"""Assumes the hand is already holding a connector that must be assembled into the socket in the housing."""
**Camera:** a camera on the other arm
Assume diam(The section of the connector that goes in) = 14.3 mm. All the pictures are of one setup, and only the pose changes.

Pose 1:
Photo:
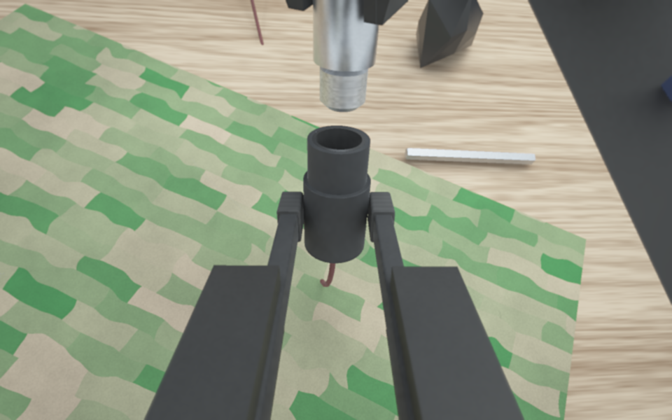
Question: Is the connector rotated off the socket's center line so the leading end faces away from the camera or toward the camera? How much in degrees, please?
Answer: 2.8° away

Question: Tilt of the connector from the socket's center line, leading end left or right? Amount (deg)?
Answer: 0.0°
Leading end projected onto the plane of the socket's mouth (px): (340, 133)
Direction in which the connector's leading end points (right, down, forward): [-0.03, 0.77, 0.64]

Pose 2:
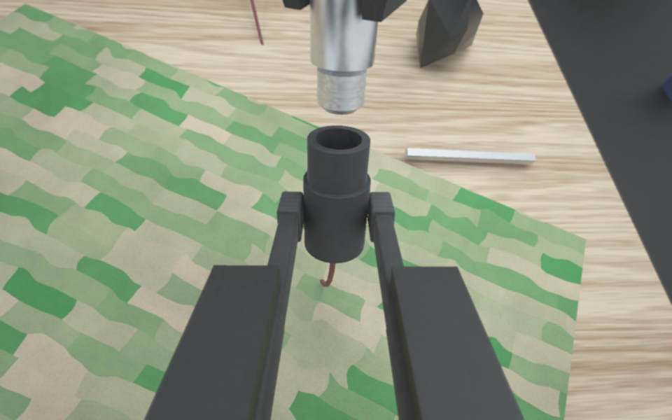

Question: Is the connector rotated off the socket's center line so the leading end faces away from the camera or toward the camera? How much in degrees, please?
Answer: 0.0°

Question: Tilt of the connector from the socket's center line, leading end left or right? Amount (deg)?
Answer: 0.0°
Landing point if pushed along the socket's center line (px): (338, 138)
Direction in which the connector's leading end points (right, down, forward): [-0.04, 0.80, 0.60]

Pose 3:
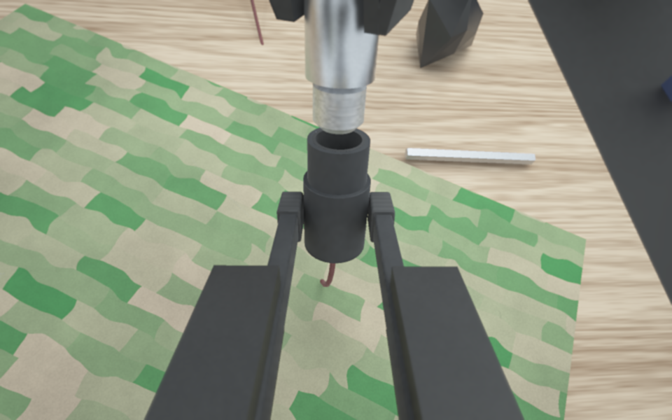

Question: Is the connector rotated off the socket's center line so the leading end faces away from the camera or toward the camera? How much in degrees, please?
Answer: 0.0°

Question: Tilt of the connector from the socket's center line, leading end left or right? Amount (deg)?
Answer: 0.0°
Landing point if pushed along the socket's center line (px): (336, 156)
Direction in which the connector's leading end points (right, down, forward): [-0.04, 0.80, 0.60]
